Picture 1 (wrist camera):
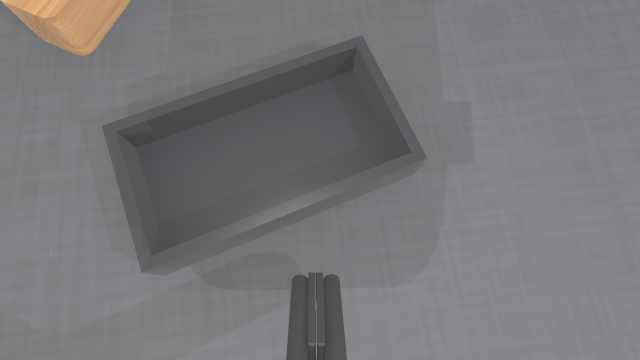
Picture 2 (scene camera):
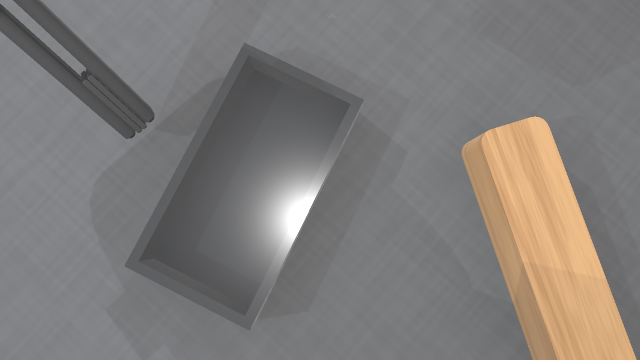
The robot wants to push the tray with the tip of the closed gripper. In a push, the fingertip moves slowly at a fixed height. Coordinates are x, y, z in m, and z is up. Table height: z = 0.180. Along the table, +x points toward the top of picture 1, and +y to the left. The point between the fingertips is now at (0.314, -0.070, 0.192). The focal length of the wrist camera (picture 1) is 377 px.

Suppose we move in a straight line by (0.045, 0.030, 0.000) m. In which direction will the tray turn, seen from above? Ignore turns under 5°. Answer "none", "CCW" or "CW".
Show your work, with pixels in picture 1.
The push goes from (315, 287) to (232, 157).
In picture 1, it goes mostly up.
The center of mass is at (267, 154). Projected to the push's height, it's at (265, 149).
The push's line passes left of the center of mass.
Pushing up, left of the center of mass, turns it clockwise.
Answer: CW

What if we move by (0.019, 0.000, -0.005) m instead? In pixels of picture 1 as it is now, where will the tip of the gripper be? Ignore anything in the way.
(315, 232)
